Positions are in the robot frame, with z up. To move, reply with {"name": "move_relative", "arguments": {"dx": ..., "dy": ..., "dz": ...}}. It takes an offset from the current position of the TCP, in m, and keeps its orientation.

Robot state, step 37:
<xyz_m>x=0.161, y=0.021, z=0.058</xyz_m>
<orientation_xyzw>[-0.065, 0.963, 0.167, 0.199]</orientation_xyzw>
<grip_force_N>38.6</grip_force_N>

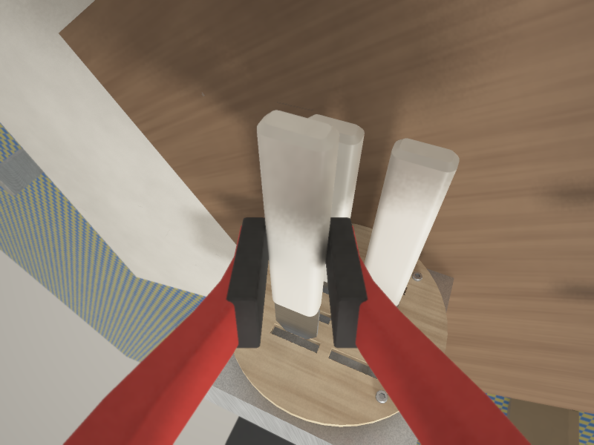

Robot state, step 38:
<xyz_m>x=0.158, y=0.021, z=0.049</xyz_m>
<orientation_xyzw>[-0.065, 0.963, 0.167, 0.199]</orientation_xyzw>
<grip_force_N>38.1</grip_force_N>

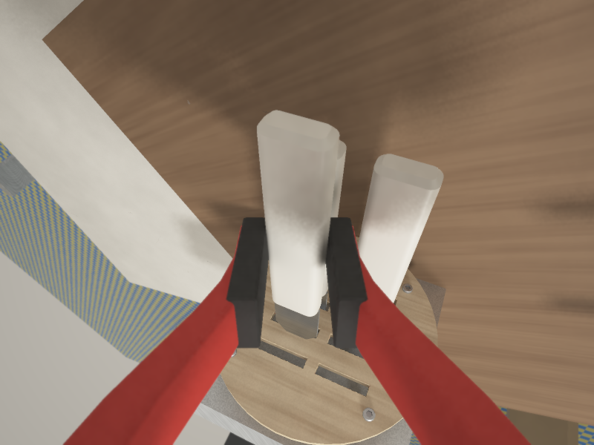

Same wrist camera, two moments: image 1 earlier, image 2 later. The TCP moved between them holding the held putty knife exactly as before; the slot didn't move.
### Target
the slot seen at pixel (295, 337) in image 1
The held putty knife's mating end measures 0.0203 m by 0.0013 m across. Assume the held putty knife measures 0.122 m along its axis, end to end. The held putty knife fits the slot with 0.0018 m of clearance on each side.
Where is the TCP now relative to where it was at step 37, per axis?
x=-0.003, y=0.000, z=-0.009

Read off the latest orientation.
[-0.065, 0.963, 0.167, 0.199]
